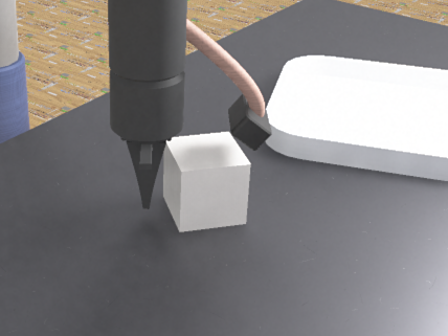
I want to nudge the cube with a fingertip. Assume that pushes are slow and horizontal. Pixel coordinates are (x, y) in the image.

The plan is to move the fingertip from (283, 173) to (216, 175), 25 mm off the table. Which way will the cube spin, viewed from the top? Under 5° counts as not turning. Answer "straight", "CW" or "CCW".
CCW

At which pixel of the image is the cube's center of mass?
(204, 180)

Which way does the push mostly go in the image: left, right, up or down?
left
